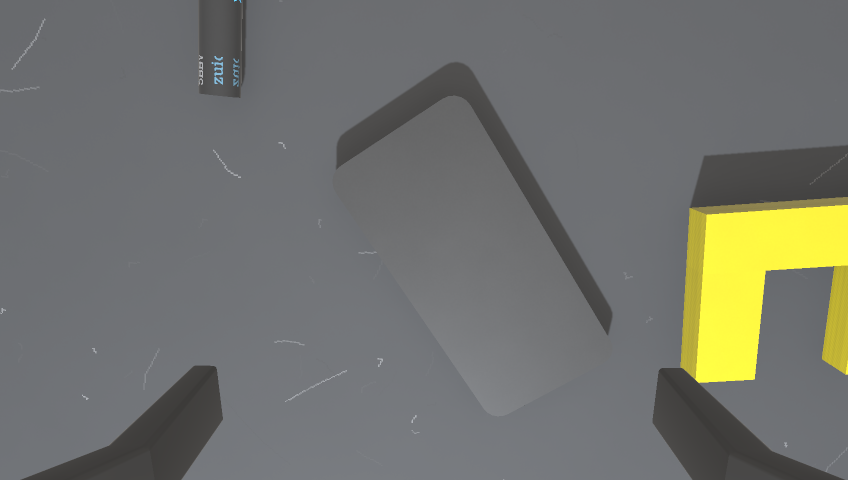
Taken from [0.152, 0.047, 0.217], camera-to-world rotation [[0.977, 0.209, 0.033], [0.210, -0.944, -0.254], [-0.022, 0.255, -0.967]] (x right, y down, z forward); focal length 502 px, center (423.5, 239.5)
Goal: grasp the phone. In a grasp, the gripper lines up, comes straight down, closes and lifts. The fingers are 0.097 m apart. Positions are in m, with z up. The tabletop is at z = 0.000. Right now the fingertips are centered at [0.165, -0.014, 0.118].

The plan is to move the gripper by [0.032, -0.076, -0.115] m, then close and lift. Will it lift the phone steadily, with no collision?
No

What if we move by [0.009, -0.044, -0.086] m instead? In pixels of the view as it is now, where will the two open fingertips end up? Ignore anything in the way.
[317, 376] and [552, 378]

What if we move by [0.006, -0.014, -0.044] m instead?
[292, 359] and [599, 360]

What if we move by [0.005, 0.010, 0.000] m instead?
[248, 359] and [694, 361]

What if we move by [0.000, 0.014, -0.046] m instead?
[287, 270] and [606, 270]
